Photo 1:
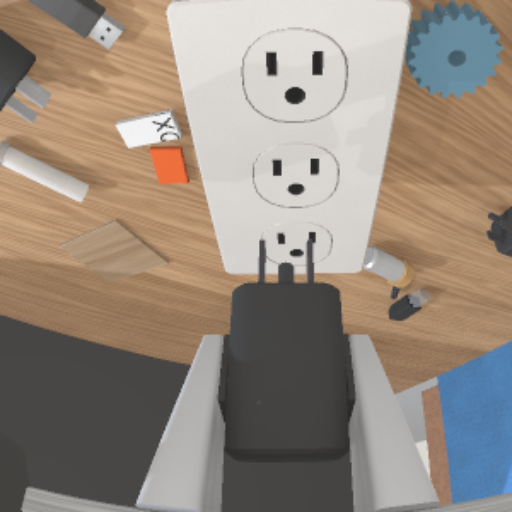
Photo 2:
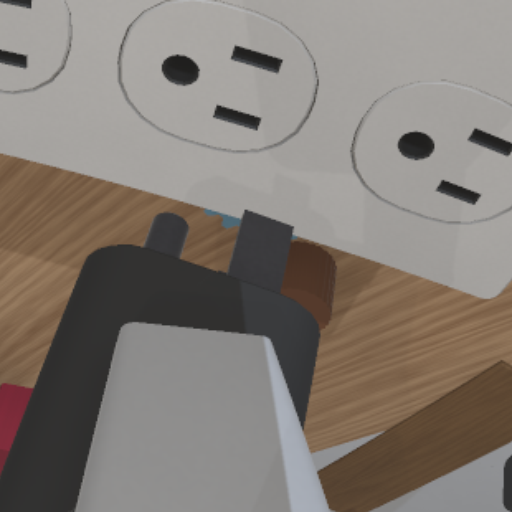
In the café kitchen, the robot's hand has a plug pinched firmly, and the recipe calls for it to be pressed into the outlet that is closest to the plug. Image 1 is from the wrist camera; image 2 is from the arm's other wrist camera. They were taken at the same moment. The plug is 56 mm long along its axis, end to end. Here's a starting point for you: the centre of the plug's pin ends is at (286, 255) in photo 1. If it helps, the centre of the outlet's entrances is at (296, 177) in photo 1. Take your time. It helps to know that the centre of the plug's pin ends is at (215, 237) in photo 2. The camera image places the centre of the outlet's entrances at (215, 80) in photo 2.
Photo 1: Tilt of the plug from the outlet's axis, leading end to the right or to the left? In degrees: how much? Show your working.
Leading end at (286, 255)
50 mm back along its center line: (287, 434)
If it were straight, that would be at (285, 432)
The difference has a component of 1.0 px to the right
At about 4.3 px/mm, that's 1.0 / 4.3 = 0.2 mm
Its tail end leans asin(0.2 / 50) = 0° that way
Answer: 0°

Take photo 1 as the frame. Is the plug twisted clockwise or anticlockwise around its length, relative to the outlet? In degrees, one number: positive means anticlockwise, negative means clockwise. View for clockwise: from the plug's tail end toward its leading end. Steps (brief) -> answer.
Across its leading end, its midline runs from (261, 255) to (310, 254)
Matched to the outlet, that would run from (261, 255) to (311, 254)
So it's rolled about 2° clockwise
Answer: -2

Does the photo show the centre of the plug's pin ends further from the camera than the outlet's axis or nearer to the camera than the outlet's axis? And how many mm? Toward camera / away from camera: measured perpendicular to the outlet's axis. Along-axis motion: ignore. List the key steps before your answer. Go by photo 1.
Photo 1: leading end at (286, 255), outlet at (296, 177)
Photo 2: leading end at (215, 237), outlet at (215, 80)
Let g be the gap along the axis, d the offset away from photo 1's camera, and s the offset to the right in photo 1
s ≈ -3.3 mm
In photo 1 it looks 21.8 mm out along the axis: 0.71 g + 0.7 d + 0.01 s = 21.8
In photo 2 it looks 5.5 mm across the axis (right is positive): -1.0 d - 0.01 s = 5.5
Solving: g = 36.1 mm, d = -5.5 mm
Answer: 5.5 mm nearer

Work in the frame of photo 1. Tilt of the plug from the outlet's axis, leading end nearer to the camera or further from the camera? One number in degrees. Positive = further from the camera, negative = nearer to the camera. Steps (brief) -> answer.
If it were straight, the plug would be seen about 56° from end-on
It's seen about 58° from end-on
Its tail end leans 58 - 56 = 2° further from the camera, so its leading end points nearer to the camera
Answer: -2

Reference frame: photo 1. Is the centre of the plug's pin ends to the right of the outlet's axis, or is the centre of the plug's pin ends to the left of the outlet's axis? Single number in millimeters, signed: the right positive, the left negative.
-3.3
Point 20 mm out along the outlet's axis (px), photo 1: (296, 222)
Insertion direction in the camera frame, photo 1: [-0.01, -0.79, 0.61]
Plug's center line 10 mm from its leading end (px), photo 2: (198, 297)
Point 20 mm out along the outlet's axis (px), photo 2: (192, 160)
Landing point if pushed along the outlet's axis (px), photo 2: (254, 75)
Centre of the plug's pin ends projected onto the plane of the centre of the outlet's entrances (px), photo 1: (286, 166)

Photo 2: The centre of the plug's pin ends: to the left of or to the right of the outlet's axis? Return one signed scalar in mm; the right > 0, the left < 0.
5.7

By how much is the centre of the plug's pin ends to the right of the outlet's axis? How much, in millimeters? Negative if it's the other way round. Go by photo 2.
5.7
